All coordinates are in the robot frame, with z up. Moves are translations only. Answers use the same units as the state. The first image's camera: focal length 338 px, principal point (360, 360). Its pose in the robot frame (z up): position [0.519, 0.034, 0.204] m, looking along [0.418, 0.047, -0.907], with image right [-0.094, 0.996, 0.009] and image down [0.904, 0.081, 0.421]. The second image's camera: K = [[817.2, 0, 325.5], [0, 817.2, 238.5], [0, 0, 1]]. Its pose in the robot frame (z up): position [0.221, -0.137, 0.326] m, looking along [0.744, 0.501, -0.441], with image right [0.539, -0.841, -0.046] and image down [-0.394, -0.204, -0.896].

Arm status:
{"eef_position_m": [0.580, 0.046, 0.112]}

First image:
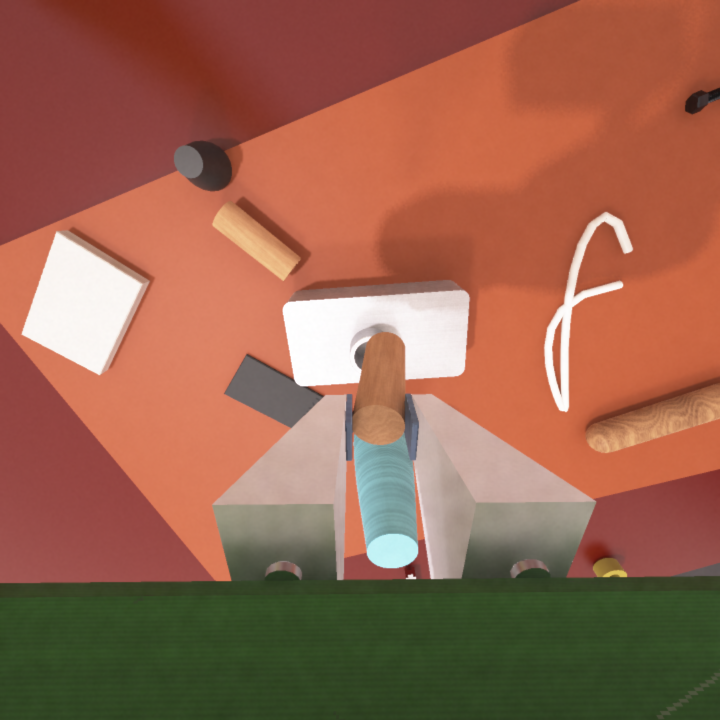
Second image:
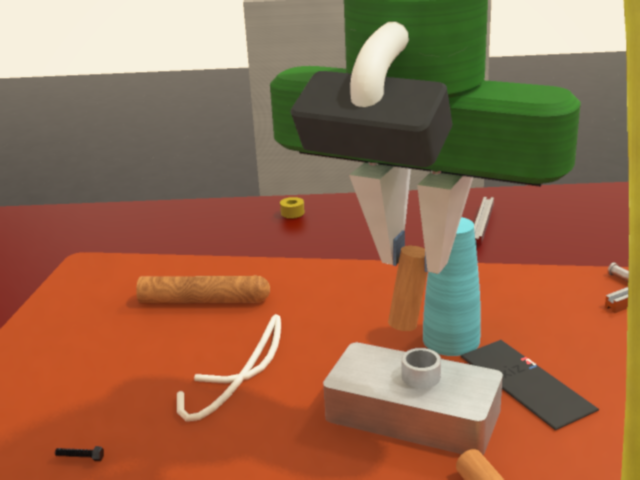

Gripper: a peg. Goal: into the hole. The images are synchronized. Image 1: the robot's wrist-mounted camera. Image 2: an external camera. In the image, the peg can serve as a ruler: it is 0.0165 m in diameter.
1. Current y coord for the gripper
0.046
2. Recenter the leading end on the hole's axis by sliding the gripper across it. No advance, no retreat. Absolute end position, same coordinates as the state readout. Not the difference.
[0.600, 0.044, 0.112]
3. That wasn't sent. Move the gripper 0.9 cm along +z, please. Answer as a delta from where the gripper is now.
[0.000, 0.000, 0.009]
